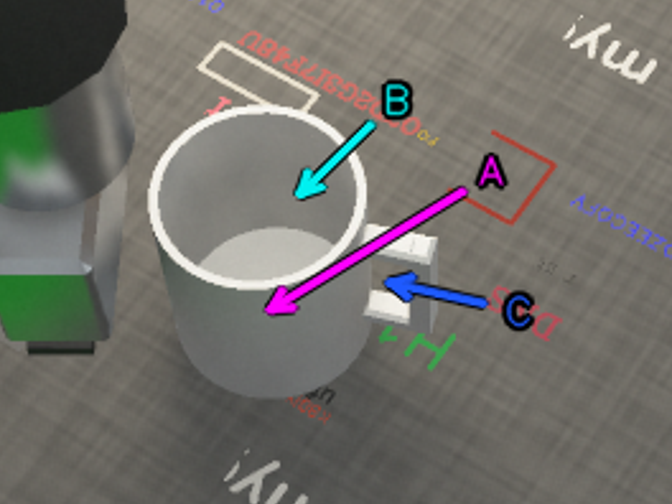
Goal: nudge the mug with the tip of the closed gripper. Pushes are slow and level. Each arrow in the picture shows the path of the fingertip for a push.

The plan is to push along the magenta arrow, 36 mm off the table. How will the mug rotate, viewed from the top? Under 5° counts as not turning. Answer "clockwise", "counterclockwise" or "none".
clockwise
